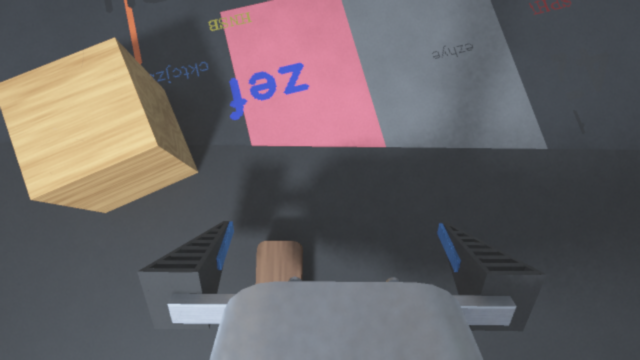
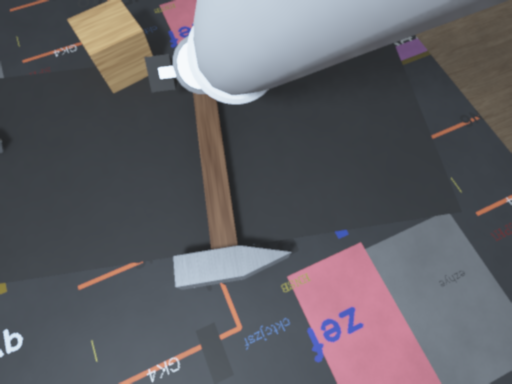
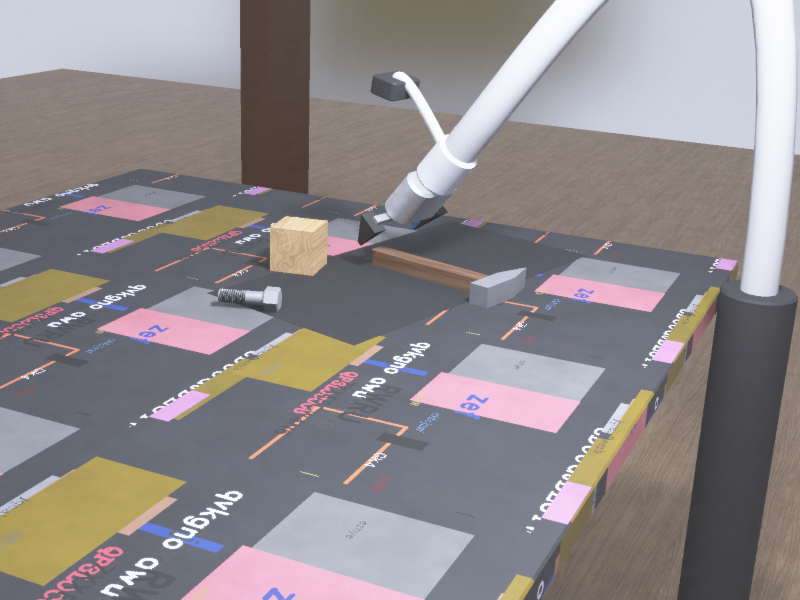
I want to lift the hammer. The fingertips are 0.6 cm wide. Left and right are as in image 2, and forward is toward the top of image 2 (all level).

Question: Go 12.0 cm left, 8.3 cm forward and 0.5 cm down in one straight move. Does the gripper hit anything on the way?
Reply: Yes.
